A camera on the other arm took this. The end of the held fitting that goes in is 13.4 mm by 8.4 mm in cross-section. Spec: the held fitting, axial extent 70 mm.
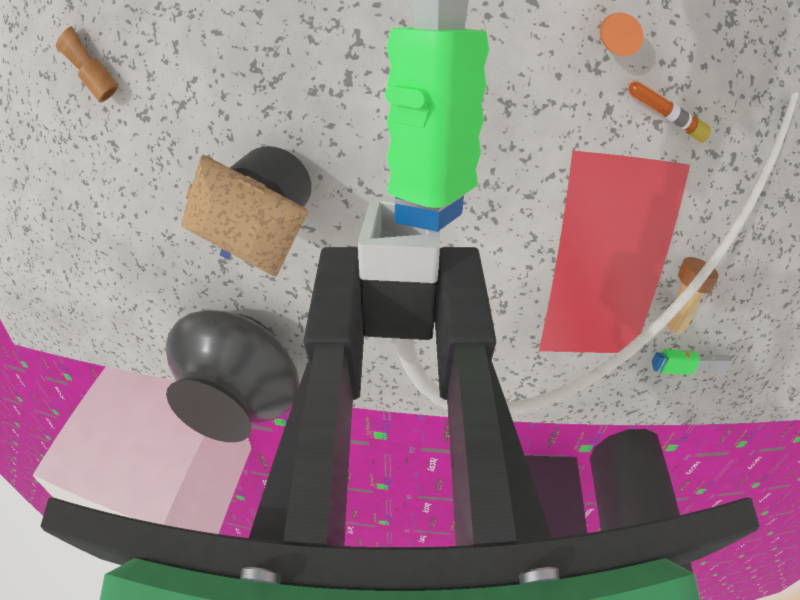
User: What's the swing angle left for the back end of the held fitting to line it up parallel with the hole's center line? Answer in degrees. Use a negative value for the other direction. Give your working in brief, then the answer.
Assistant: Tip at (432, 217)
30 mm back along its center line: (439, 64)
If it were straight, that would be at (439, 64)
The difference has a component of 0.0 px left
At about 5.9 px/mm, that's 0.0 / 5.9 = 0.0 mm
Its back end leans asin(0.0 / 30) = 0° that way
Answer: 0

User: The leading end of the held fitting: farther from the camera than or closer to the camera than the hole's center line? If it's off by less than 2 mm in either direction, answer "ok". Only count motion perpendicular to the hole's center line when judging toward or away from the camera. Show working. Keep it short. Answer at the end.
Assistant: Tip at (432, 217), hole at (402, 219)
Gap along the axis ≈ 0.8 mm
Pushed straight in, it lands at (432, 220)
Its miss has a component of 0.2 px closer to the camera
Scale that way ≈ 2.35 px/mm
Offset = 0.2 / 2.35 = 0.1 mm
Answer: ok

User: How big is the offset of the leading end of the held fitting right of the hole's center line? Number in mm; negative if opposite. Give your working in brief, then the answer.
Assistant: Tip at (432, 217), hole at (402, 219)
Gap along the axis ≈ 0.8 mm
Pushed straight in, it lands at (432, 220)
Its miss has a component of 30.0 px right
Scale that way ≈ 5.04 px/mm
Offset = 30.0 / 5.04 = 6.0 mm
Answer: 6.0

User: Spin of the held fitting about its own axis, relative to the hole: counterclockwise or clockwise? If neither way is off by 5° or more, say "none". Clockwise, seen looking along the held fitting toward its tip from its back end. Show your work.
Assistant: Across its tip, its midline runs from (415, 211) to (449, 223)
Matched to the hole, that would run from (411, 216) to (452, 218)
So it's rolled about 33° clockwise
Answer: clockwise

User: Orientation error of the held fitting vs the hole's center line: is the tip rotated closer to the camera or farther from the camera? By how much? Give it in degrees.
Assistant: 0°
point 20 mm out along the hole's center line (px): (403, 121)
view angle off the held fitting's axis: 63°
